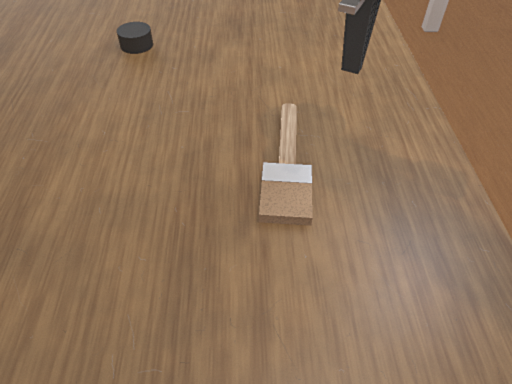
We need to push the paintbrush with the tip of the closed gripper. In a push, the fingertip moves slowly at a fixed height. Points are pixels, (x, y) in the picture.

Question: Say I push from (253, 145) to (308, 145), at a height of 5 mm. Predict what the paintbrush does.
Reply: It slides, and turns clockwise by about 25° (seen from above).
